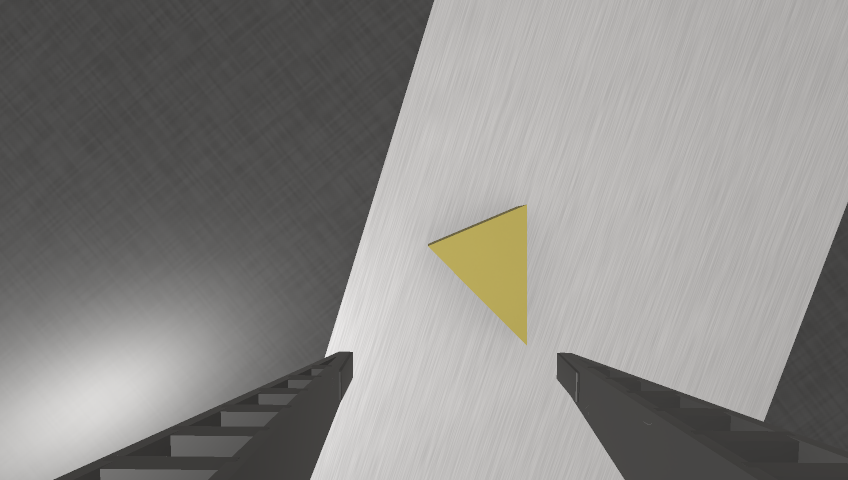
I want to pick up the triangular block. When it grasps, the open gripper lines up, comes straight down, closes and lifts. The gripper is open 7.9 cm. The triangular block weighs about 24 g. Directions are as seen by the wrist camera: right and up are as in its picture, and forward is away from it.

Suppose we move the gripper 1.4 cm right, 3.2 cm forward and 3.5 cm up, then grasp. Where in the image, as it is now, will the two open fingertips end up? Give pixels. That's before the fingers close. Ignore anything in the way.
[395, 268] and [558, 268]

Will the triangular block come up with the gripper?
Yes.
